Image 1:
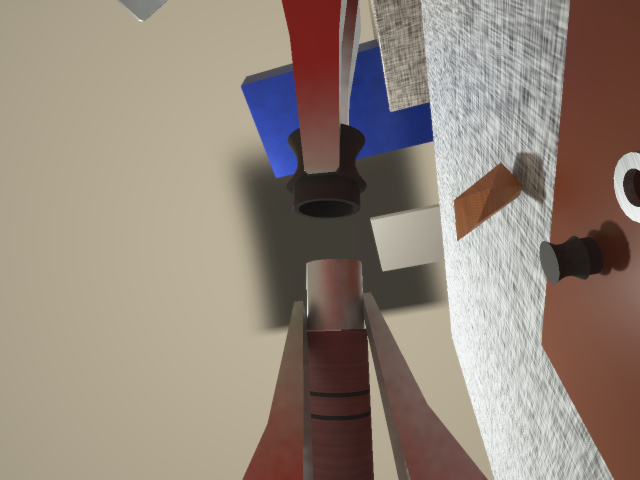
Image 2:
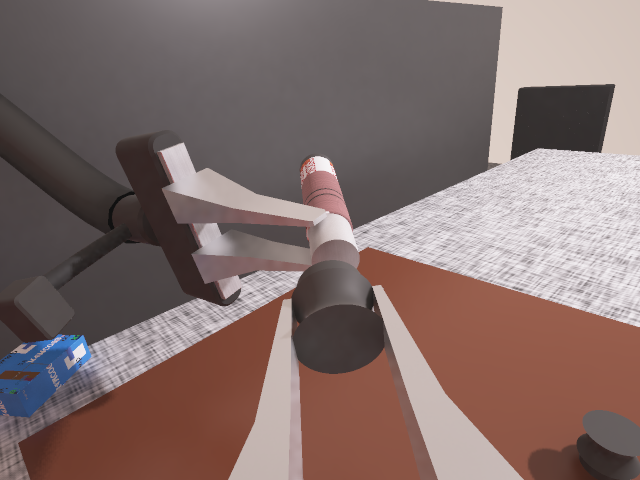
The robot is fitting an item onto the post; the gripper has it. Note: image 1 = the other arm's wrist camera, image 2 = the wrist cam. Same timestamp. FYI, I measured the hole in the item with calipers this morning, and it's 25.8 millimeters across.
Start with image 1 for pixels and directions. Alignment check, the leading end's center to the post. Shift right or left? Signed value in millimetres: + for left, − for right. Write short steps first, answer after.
Leading end at (326, 209), post at (334, 263)
Gap along the axis ≈ 24.3 mm
Pushed straight on, it lands at (327, 261)
Its miss has a component of 6.0 px left
Scale that way ≈ 2.22 px/mm
Offset = 6.0 / 2.22 = 2.7 mm
Answer: -2.7
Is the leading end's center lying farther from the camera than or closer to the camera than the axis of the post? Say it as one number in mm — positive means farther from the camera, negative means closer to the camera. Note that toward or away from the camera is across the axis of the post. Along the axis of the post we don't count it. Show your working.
Image 1: leading end at (326, 209), post at (334, 263)
Image 2: leading end at (329, 287), post at (335, 260)
Let g be the gap along the axis, d the offset away from image 1's camera, and s the offset to the right in image 1
s ≈ -2.7 mm
In image 1 it looks 24.8 mm out along the axis: 0.99 g - 0.16 d = 24.8
In image 2 it looks -5.2 mm across the axis (right is positive): 1.0 d + 0.06 s = -5.2
Solving: g = 24.2 mm, d = -5.0 mm
Answer: -5.0
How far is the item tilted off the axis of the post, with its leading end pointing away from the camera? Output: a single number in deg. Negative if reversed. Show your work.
Leading end at (326, 209)
10 mm back along its center line: (326, 189)
If it were straight, that would be at (326, 188)
The difference has a component of 0.1 px farther from the camera
At about 0.75 px/mm, that's 0.1 / 0.75 = 0.1 mm
Its back end leans asin(0.1 / 10) = 1° that way, so its leading end points closer to the camera
Answer: -1
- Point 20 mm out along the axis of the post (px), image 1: (332, 221)
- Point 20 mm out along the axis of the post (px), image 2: (340, 283)
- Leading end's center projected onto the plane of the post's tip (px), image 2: (325, 258)
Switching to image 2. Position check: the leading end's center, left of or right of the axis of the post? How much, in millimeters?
Left, 5.2 mm
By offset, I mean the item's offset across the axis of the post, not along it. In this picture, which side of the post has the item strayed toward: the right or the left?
It has strayed toward the left.
